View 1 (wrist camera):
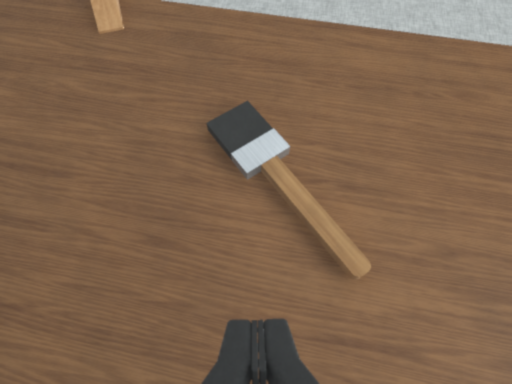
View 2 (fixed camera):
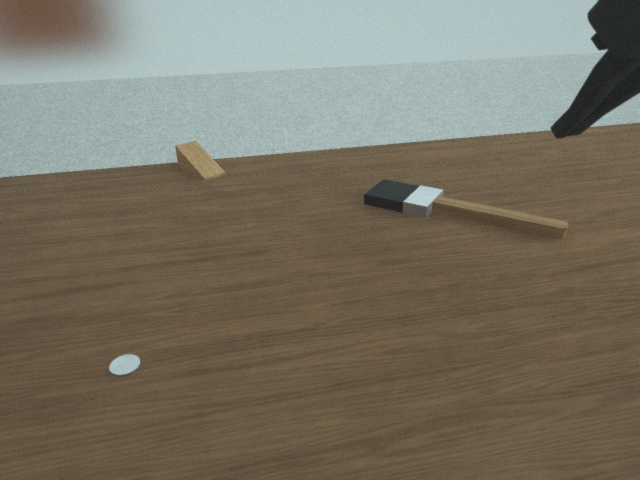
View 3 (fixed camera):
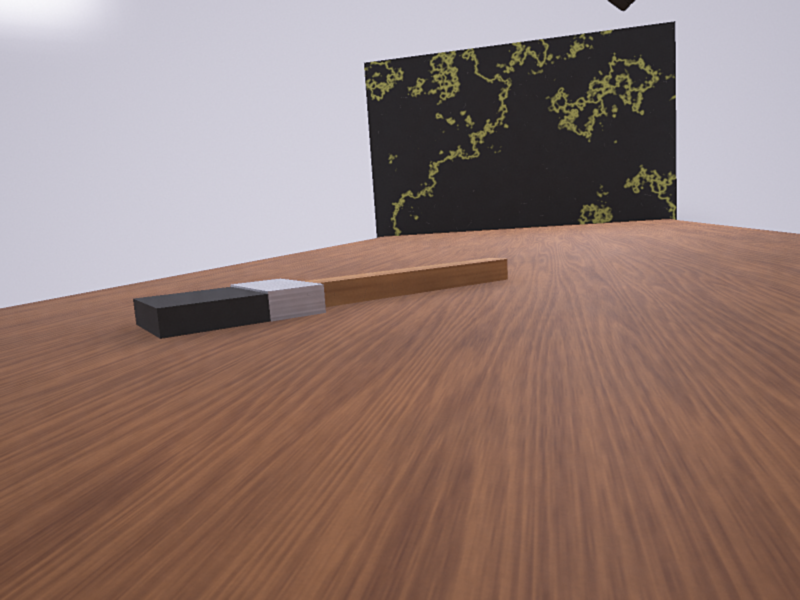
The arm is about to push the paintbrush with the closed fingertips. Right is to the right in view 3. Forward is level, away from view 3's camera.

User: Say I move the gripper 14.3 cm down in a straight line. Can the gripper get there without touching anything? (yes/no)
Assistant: no
